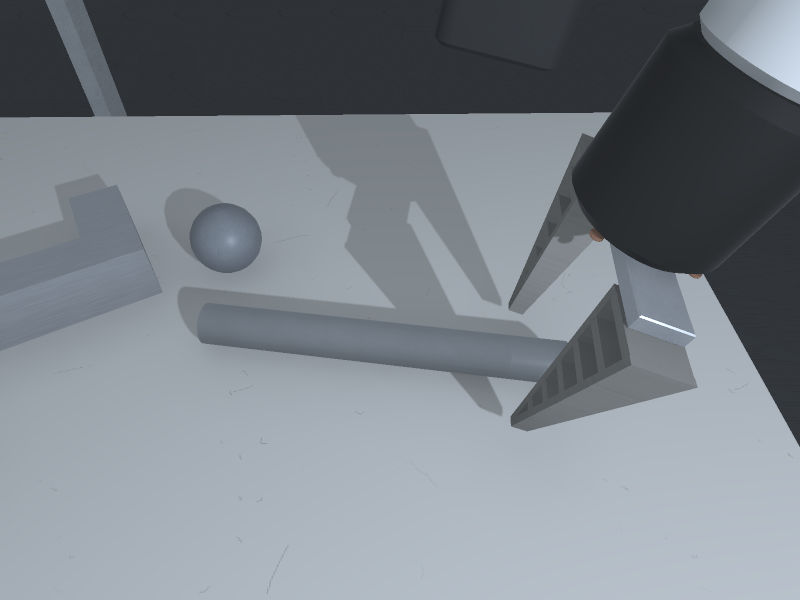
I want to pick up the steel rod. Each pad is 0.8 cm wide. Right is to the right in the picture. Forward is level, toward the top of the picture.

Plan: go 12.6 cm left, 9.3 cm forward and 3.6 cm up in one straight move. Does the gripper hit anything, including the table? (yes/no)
no
